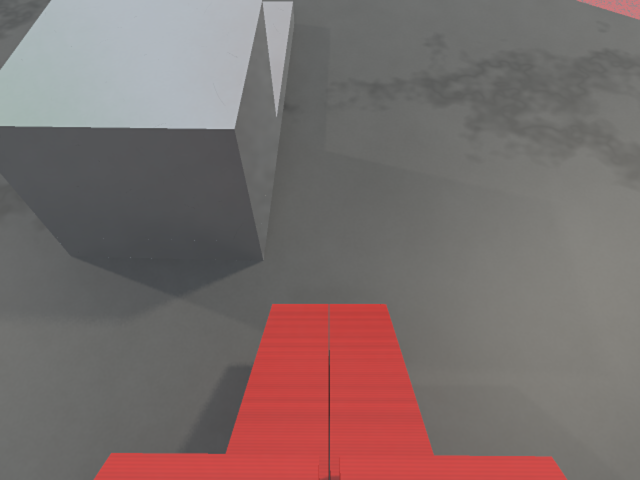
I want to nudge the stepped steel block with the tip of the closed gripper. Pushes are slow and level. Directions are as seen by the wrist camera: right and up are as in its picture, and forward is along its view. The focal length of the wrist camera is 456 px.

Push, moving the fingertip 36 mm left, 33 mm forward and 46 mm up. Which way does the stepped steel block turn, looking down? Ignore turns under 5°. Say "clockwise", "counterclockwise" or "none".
none

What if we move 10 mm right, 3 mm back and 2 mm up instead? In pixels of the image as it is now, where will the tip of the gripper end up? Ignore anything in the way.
[374, 347]
